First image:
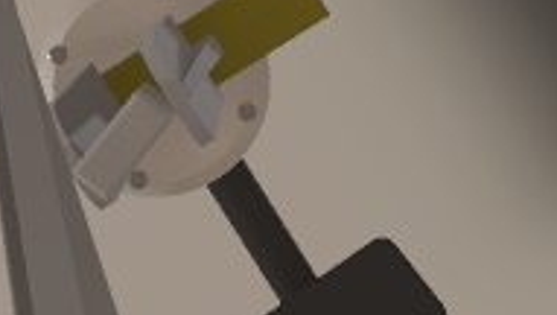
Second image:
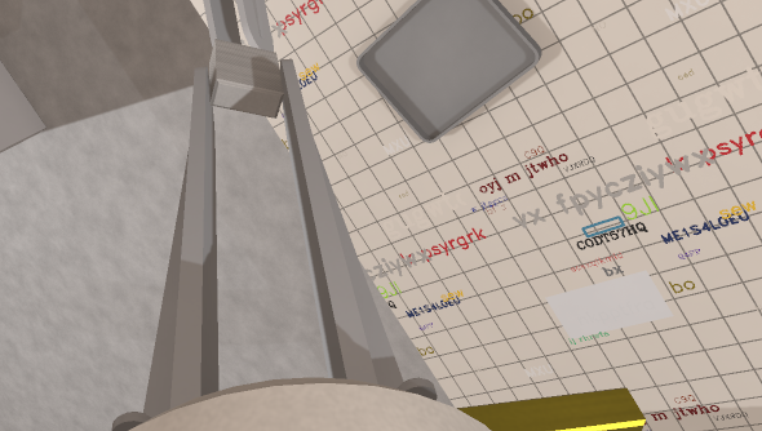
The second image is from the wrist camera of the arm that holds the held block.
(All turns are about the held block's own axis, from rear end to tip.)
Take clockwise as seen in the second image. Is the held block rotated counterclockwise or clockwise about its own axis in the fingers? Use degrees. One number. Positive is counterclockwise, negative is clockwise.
-19
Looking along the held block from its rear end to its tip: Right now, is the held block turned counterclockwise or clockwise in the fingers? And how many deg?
clockwise, 19°
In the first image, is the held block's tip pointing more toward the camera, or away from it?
toward
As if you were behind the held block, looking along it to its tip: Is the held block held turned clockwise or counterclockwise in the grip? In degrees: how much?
clockwise, 19°
